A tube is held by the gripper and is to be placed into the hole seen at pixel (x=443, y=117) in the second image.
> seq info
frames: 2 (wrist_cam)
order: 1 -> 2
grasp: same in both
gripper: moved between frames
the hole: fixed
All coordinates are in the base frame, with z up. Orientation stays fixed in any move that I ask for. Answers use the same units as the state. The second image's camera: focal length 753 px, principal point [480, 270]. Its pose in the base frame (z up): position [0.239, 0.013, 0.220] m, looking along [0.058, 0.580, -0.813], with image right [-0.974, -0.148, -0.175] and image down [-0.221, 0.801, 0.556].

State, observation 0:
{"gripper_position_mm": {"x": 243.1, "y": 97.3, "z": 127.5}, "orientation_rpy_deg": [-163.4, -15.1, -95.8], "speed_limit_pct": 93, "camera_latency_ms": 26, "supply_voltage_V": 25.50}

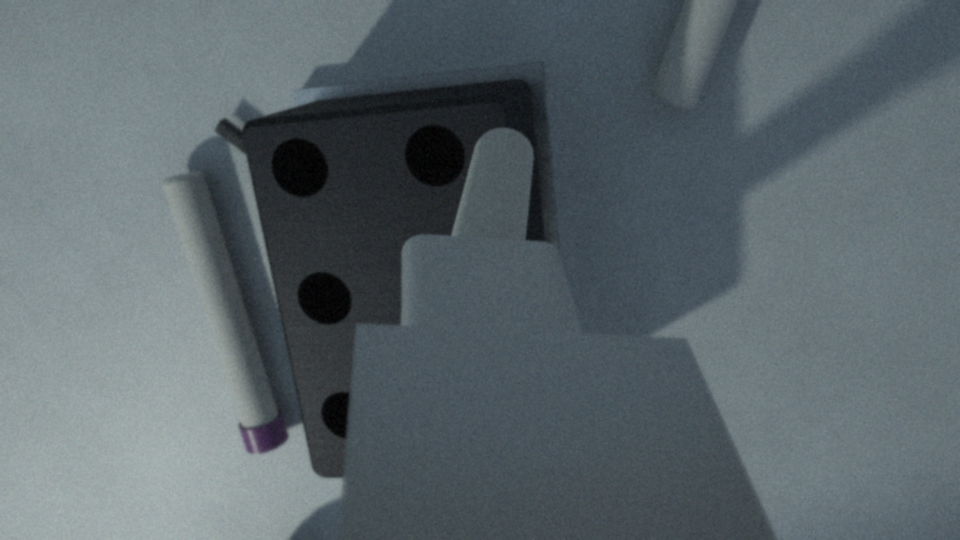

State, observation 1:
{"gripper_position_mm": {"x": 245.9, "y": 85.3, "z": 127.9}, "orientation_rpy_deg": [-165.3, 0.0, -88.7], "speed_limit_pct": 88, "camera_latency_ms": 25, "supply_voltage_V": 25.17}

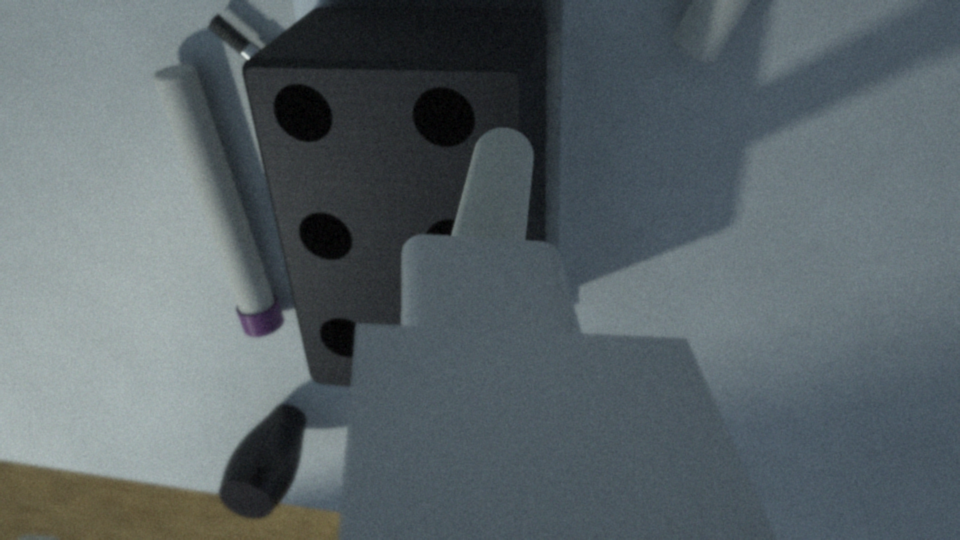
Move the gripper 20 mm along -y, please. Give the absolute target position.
{"x": 245.9, "y": 65.3, "z": 127.9}
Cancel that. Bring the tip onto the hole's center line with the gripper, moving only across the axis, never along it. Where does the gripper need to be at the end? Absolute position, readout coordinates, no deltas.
{"x": 262.7, "y": 86.3, "z": 127.9}
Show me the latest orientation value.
[-165.3, 0.0, -88.7]
